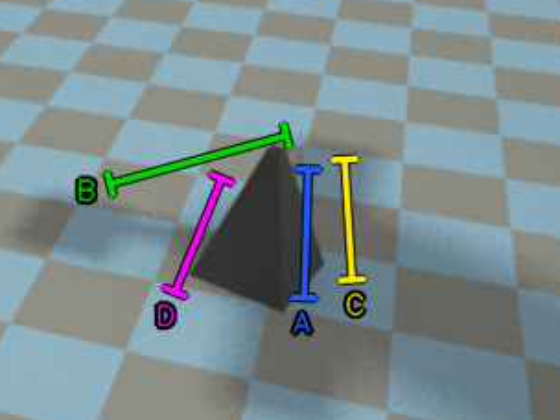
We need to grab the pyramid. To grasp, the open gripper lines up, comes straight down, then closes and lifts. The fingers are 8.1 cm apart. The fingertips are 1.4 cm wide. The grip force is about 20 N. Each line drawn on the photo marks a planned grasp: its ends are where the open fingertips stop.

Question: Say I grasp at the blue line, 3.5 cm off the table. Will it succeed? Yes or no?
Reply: No
